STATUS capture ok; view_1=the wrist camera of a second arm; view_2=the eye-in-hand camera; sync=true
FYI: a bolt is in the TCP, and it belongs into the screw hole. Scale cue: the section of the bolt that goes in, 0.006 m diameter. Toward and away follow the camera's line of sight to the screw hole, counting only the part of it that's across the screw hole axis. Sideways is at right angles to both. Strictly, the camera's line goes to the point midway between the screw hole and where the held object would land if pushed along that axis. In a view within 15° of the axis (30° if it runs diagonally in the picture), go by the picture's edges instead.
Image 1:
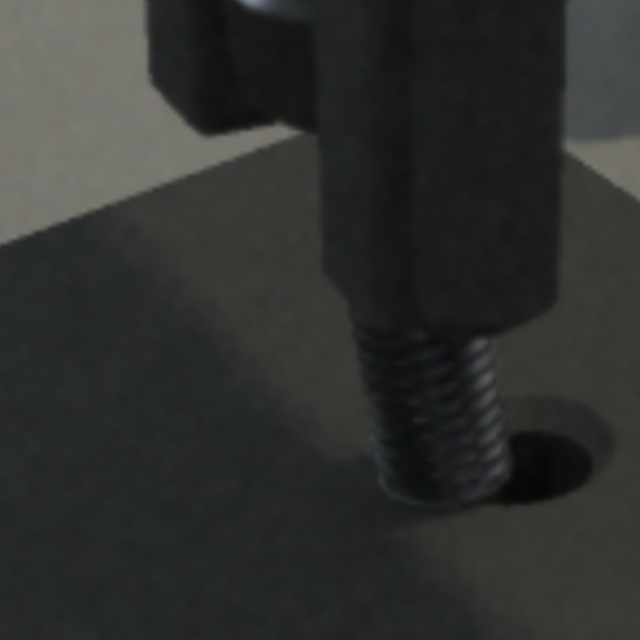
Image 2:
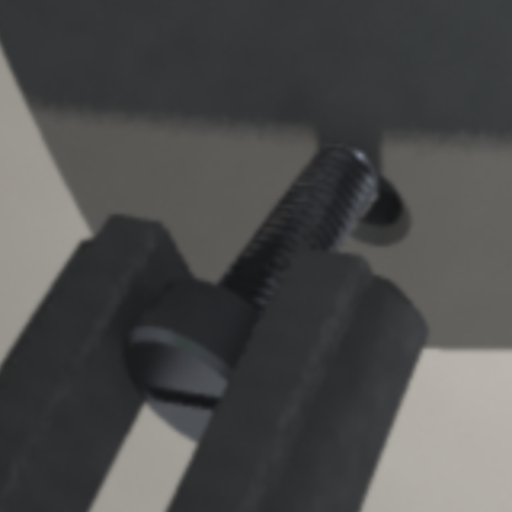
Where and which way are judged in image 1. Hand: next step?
Swing the bolt's back end 2.2° away from the camera, pivoting on its tip. Shift the bolt 3 mm right and 2 mm away from the camera. Then guide it straight in.
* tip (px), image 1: x=445, y=473
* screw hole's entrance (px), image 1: x=519, y=449
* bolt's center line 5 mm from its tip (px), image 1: x=431, y=379
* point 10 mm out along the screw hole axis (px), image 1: x=492, y=254
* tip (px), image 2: x=348, y=171
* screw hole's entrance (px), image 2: x=363, y=205
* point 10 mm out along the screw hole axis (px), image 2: x=314, y=286
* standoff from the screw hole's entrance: 0 mm
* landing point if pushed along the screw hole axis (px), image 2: x=349, y=169
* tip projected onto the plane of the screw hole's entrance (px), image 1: x=446, y=478
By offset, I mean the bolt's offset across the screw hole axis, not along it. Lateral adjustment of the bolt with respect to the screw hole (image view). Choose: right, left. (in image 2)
Right
